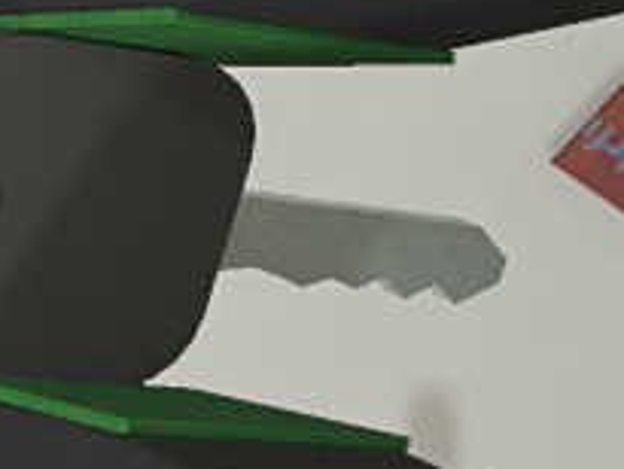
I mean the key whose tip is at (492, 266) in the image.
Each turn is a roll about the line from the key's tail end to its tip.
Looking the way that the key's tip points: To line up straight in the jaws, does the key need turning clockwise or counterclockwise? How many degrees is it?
counterclockwise, 14°
